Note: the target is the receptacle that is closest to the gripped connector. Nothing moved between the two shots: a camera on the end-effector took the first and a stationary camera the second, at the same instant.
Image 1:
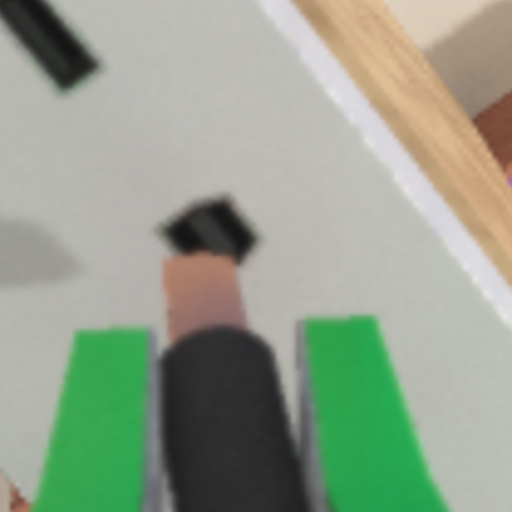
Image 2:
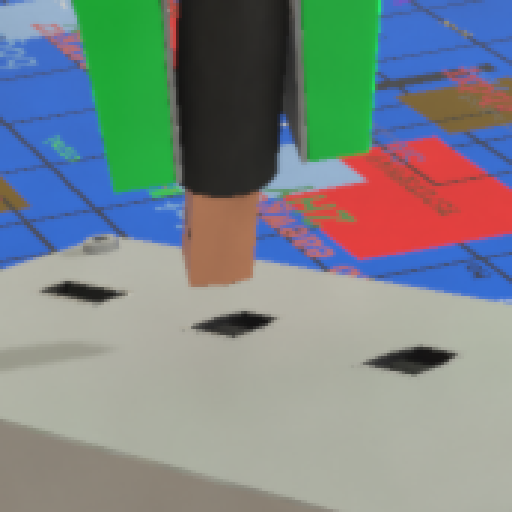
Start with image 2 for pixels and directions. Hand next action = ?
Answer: Swing the gripped connector's rear end 8° to the left and 16° further from the camera, pivoting on its tip. Turn it 34° anticlockwise, as seen from its rear end. Shift the gripped connector 1.6 mm to the right and 1.6 mm further from the camera. Then slide it straight in.

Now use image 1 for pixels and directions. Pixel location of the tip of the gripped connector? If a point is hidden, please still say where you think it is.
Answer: [198, 282]

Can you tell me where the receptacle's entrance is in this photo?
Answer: [213, 239]

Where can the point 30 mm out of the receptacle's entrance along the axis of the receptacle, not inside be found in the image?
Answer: [218, 383]

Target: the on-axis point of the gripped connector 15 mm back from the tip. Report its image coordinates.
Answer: [218, 390]

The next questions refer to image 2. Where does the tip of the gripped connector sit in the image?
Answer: [217, 268]

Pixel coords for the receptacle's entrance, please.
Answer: [236, 324]

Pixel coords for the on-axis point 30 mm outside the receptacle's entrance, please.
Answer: [212, 59]

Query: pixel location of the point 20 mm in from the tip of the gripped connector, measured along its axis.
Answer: [227, 105]

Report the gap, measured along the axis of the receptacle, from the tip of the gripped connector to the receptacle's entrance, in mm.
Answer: 7.1

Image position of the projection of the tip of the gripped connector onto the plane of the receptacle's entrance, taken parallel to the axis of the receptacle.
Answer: [222, 329]

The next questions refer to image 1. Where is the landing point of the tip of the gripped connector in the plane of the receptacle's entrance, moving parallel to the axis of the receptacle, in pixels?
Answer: [198, 252]

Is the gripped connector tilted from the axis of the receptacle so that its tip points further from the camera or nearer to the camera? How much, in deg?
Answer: 16° nearer

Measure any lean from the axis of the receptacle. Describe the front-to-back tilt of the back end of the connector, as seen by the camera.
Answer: Leaning away from the camera
